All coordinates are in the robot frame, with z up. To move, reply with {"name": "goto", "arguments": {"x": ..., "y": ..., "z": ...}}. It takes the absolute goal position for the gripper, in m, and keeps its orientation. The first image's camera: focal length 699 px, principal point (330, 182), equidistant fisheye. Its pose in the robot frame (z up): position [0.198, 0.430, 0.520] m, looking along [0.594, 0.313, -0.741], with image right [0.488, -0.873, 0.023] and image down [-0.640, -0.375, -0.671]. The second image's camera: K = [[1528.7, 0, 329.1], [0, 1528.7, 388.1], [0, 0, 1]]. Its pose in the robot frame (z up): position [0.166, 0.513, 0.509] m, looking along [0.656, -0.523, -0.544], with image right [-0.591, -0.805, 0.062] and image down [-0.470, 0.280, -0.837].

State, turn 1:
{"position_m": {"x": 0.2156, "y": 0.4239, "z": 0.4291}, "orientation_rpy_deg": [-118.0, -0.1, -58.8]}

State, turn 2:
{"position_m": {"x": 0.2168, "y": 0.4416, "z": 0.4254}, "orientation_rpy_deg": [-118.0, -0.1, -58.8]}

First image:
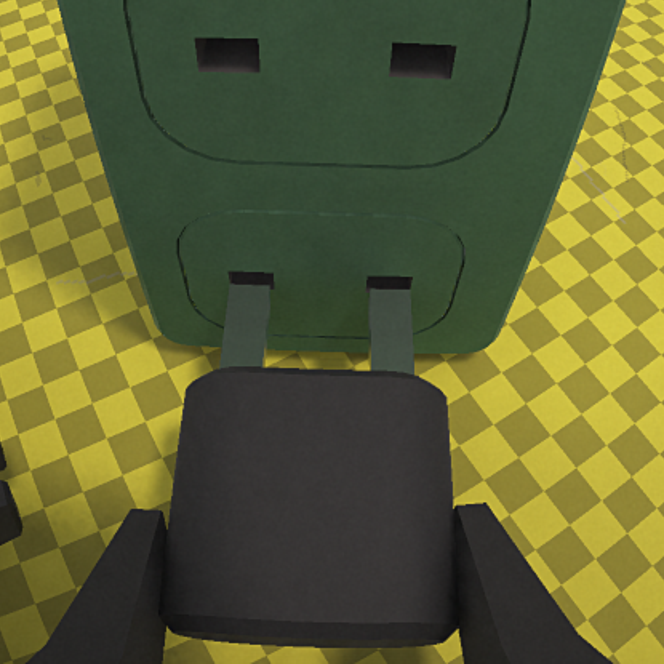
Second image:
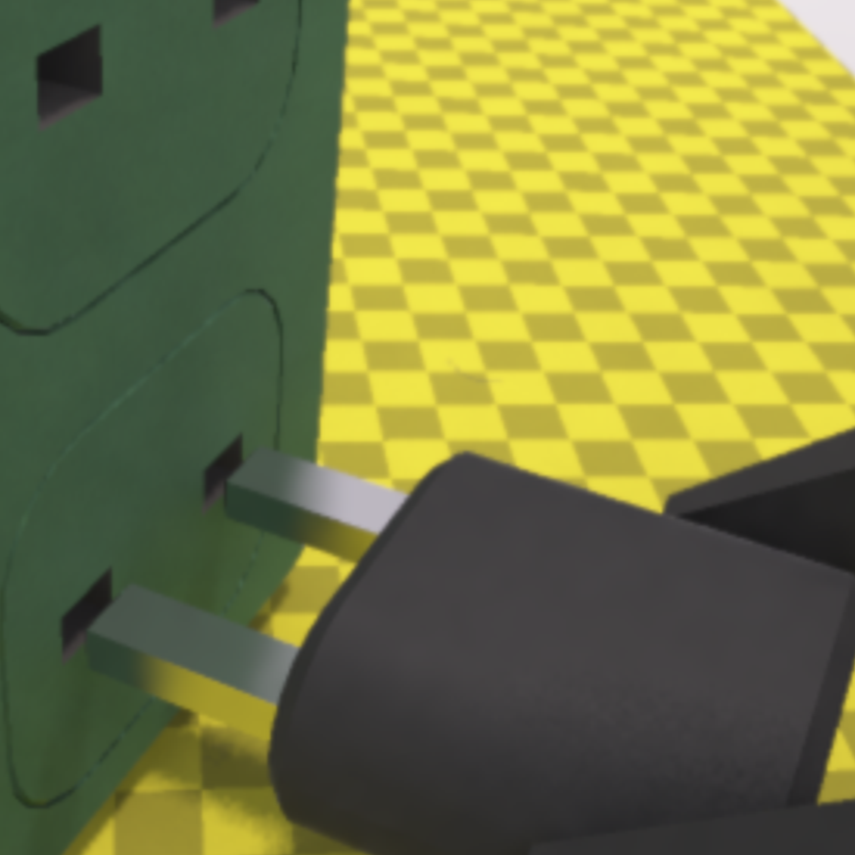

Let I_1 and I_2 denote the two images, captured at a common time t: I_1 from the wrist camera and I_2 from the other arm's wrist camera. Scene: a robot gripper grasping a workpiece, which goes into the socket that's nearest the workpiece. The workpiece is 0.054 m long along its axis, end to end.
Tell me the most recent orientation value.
[-118.0, -0.1, -58.8]
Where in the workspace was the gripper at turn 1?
{"x": 0.2156, "y": 0.4239, "z": 0.4291}
